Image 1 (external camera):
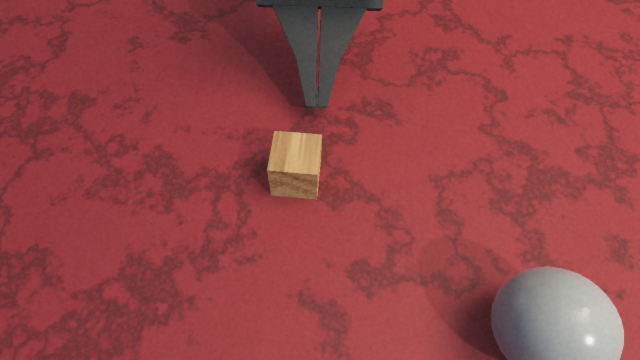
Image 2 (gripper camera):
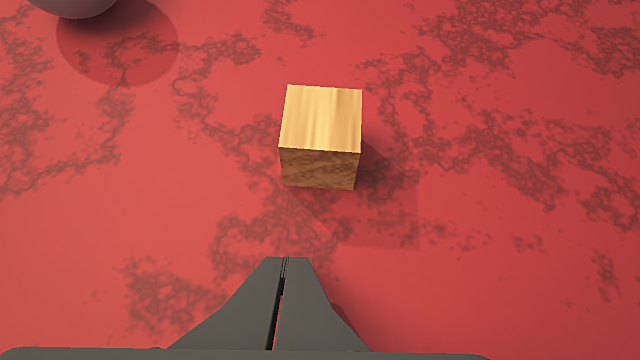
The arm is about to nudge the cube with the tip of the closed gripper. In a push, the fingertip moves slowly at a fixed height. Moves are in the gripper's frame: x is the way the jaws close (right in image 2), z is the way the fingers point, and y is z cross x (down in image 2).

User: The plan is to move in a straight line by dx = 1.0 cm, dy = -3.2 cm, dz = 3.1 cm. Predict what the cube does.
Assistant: It slides along with almost no turn.

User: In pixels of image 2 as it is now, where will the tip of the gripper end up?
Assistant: [315, 161]

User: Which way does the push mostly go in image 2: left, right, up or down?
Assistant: up

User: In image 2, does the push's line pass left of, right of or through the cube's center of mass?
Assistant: Through it
